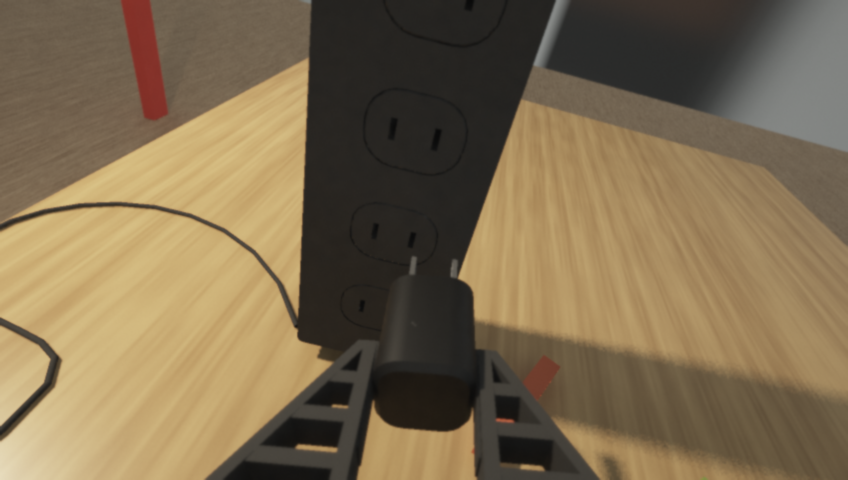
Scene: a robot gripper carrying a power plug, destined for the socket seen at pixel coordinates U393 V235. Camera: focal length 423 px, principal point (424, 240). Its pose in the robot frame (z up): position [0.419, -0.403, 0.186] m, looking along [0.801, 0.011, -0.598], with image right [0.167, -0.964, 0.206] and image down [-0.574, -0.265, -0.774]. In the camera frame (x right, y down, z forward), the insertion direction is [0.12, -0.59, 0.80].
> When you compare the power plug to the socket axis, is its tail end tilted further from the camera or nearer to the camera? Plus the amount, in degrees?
0.0°

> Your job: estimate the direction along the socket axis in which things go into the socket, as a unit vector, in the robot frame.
[1.00, 0.05, 0.00]

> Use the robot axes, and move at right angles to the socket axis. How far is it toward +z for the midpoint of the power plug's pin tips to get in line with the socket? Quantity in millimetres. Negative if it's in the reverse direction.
-0.1

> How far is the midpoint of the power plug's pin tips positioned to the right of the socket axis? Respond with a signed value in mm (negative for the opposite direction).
15.1

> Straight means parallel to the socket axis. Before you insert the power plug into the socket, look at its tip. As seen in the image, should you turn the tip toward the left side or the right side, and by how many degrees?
The right side, 2.6 degrees

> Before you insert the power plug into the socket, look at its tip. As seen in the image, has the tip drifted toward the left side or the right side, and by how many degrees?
The left side, 2.6 degrees

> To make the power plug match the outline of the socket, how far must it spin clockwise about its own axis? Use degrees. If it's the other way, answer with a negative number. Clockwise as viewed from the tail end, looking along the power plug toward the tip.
10.0

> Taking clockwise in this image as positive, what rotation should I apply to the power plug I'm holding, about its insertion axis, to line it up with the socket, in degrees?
+10.0°

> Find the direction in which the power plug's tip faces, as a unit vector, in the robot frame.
[1.00, 0.10, 0.00]

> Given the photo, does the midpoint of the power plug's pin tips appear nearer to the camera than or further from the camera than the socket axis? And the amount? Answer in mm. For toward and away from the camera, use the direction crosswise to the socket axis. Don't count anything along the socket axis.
0.2 mm further
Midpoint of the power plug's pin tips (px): (434, 265)
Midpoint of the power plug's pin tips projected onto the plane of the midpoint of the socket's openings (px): (437, 246)
